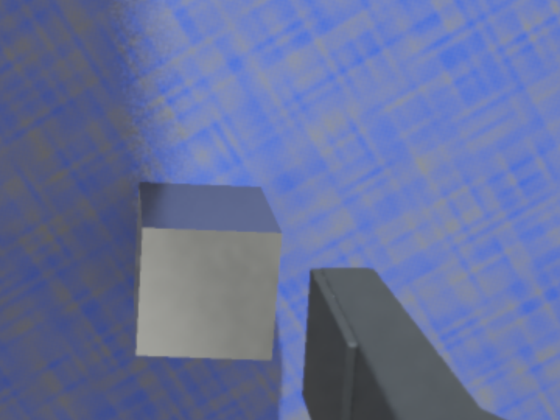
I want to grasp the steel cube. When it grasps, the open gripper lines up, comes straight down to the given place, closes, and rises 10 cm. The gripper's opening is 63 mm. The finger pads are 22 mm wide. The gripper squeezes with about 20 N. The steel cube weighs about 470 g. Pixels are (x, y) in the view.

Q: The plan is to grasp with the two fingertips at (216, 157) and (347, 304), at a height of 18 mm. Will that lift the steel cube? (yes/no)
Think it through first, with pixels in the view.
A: Way in: clear.
The fingers overlap it by 21 mm from their tips.
They meet a corner or a slope.
That's too steep for friction to hold.
Answer: no
